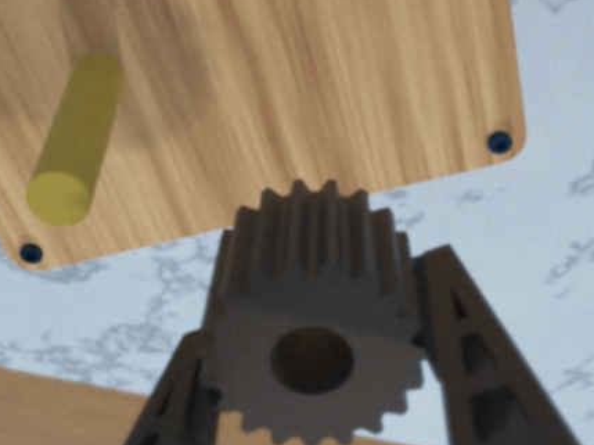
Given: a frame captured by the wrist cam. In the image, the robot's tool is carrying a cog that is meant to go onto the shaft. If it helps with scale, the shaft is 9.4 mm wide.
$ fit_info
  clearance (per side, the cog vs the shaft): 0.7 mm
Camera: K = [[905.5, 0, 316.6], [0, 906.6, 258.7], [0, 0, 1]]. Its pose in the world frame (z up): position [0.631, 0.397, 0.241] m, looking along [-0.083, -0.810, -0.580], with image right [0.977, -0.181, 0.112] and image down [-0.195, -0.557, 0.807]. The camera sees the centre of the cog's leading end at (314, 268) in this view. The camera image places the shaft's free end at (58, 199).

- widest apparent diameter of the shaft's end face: 68 px
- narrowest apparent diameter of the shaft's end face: 52 px
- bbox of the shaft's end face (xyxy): [25, 172, 91, 226]
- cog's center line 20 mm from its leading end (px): (312, 346)
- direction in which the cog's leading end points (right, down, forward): [0.01, -0.50, 0.87]
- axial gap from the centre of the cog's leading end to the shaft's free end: 4 mm
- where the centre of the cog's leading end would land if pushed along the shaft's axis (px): (313, 252)
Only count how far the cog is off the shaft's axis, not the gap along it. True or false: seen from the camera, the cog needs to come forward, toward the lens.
True
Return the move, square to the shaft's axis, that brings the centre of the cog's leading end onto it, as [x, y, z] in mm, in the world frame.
[-34.0, 17.2, -5.7]
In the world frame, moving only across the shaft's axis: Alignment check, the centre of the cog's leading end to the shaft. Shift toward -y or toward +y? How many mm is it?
+y, 17 mm
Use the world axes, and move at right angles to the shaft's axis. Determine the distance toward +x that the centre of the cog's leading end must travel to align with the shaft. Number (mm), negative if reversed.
-34
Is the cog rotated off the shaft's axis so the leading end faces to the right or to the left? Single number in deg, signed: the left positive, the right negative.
-4.4
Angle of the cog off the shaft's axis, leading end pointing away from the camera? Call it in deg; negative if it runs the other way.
+7.1
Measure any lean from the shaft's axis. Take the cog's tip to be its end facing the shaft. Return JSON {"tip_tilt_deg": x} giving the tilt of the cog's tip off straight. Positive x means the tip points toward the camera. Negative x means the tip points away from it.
{"tip_tilt_deg": -7.1}
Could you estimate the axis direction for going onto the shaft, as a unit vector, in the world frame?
[0.01, -0.29, -0.96]
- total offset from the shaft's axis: 38 mm
